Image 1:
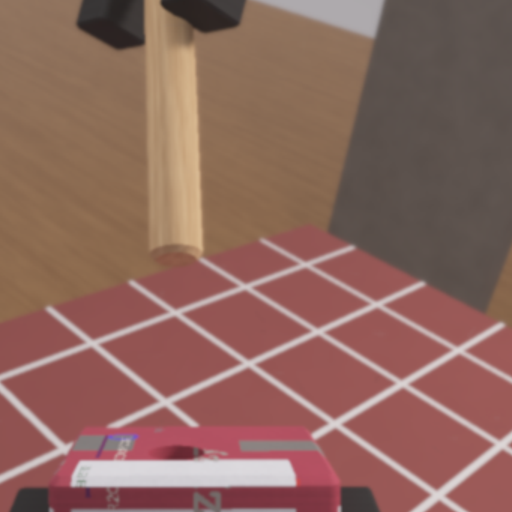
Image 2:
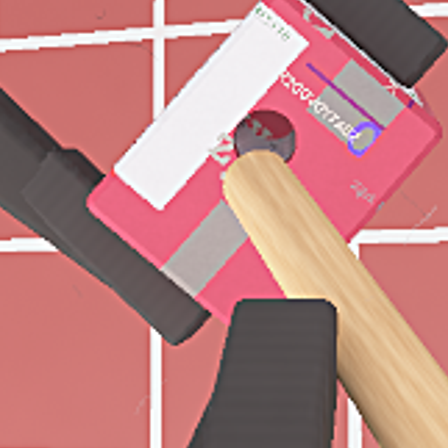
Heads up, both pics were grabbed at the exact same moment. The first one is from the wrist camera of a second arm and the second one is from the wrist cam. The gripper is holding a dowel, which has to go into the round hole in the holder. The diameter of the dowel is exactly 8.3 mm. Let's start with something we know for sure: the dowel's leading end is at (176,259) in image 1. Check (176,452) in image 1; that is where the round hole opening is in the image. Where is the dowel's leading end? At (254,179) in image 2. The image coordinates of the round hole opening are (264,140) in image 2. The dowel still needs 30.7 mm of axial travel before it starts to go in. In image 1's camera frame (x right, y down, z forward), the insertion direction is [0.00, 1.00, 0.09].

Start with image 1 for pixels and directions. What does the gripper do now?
Swing the dowel's rear end 21.9 degrees toward the camera, pivoting on its leading end. Then push it straight in.
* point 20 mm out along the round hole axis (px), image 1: (175,327)
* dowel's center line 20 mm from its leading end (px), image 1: (172,145)
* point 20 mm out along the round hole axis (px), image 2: (259,164)
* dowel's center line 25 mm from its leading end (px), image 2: (316,268)
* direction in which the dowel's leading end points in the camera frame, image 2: [-0.36, -0.25, 0.90]
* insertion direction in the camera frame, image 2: [-0.07, -0.03, 1.00]
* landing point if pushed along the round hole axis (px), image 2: (264,141)
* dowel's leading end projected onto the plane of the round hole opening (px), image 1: (177,452)
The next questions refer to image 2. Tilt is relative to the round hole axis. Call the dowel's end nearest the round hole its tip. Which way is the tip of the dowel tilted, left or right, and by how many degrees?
Left, 17.5 degrees
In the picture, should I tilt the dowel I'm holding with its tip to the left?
No
